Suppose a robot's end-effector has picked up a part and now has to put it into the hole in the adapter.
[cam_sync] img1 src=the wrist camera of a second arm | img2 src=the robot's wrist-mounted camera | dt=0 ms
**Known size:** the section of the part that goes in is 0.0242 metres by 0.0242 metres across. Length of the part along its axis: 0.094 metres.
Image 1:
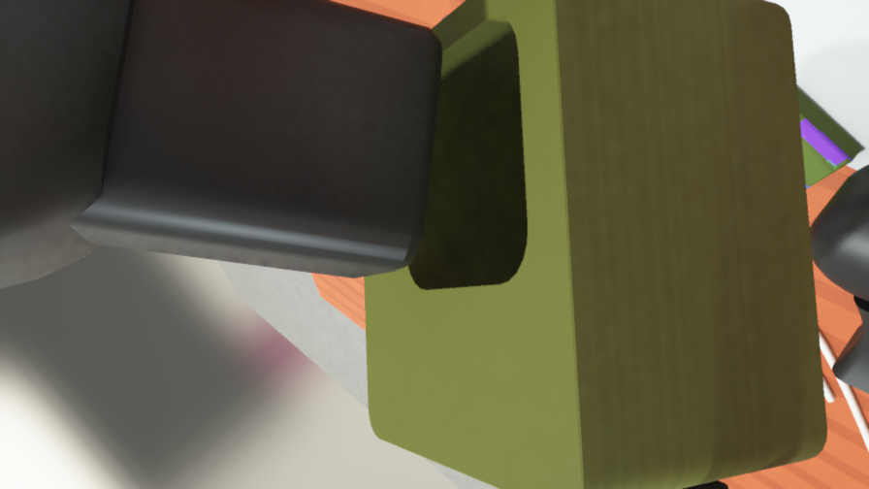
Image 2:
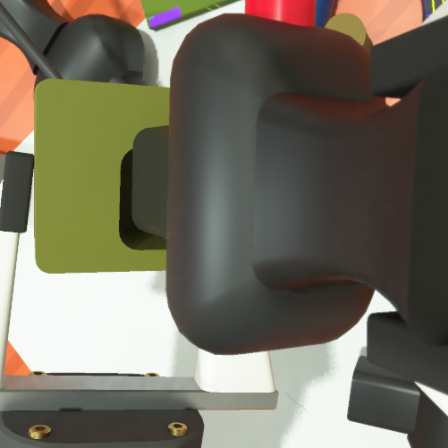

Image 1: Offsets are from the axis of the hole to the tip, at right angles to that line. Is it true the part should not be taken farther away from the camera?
Yes
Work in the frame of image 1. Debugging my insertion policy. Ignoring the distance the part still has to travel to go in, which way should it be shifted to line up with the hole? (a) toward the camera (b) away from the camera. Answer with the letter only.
a
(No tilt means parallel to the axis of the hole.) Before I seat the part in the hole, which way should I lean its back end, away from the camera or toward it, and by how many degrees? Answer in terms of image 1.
Toward the camera, by 8 degrees.
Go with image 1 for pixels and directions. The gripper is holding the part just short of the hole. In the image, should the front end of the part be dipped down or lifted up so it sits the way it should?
up
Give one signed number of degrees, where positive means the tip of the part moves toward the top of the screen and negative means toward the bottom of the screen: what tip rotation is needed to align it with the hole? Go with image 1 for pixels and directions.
7
